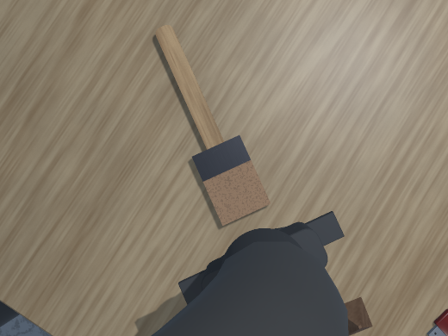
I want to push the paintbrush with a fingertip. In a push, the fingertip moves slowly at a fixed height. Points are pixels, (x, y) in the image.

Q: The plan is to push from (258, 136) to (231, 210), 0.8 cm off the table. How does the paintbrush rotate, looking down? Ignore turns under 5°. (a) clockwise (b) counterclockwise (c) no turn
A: a

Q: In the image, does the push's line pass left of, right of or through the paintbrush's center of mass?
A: Right of it
